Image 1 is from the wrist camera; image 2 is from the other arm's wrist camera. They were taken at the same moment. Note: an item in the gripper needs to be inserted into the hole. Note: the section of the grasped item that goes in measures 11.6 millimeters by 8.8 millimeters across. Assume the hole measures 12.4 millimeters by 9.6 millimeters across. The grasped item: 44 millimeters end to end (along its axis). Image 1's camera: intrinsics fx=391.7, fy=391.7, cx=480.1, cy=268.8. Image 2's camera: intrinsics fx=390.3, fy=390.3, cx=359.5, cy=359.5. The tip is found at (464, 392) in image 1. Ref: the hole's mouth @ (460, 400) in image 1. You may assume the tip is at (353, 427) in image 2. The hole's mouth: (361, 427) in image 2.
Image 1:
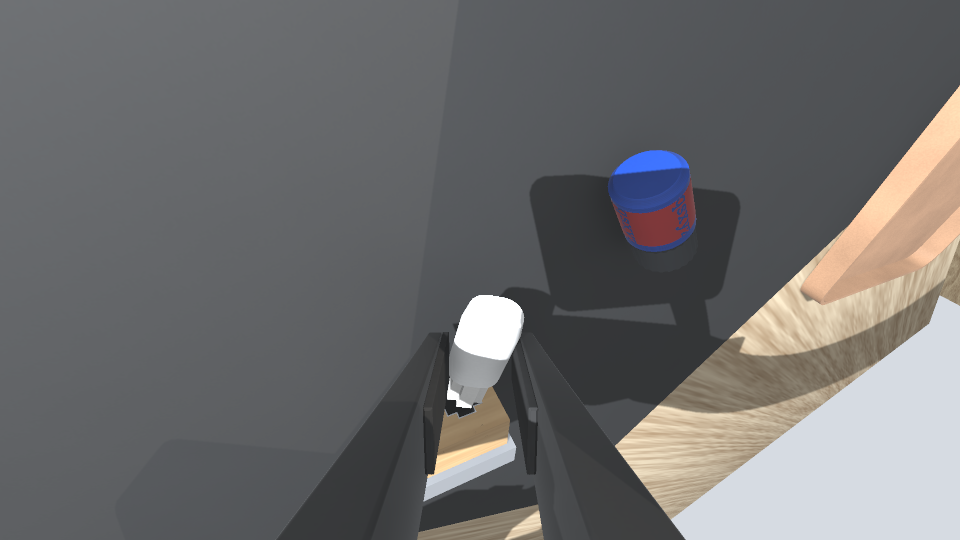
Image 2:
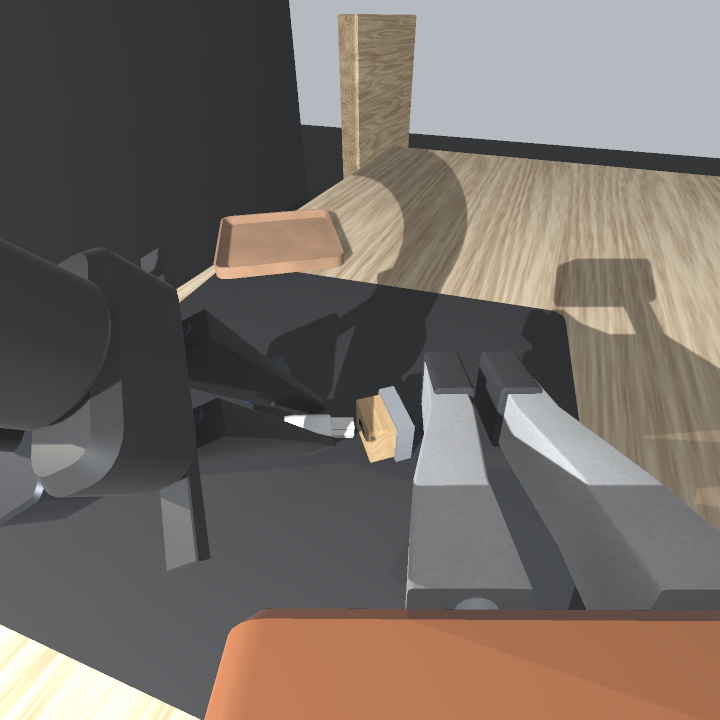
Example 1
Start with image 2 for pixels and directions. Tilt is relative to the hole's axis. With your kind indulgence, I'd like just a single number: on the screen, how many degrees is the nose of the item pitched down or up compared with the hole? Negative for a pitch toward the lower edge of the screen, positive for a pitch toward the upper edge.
-12.5°
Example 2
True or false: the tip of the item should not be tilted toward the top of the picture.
False
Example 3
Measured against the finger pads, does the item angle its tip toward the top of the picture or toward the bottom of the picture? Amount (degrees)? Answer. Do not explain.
down, 12.9 degrees
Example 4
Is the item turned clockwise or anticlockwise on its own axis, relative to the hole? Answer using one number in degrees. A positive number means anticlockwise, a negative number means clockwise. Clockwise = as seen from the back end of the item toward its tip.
-24.0
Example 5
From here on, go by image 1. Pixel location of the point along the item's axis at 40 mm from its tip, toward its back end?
(492, 321)
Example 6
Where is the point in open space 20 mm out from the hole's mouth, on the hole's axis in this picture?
(460, 365)
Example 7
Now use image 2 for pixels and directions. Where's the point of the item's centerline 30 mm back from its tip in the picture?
(306, 428)
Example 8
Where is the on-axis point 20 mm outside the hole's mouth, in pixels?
(331, 434)
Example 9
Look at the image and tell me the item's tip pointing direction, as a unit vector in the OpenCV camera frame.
[0.98, 0.02, 0.19]
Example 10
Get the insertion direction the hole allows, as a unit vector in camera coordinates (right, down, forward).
[0.96, -0.19, 0.21]
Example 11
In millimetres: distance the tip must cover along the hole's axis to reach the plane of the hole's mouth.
5.5 mm
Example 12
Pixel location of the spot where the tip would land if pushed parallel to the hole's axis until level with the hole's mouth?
(361, 425)
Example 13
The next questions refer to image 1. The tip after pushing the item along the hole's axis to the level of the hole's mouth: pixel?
(464, 401)
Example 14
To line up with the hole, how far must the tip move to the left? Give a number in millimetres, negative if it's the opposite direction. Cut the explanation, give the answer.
1.1
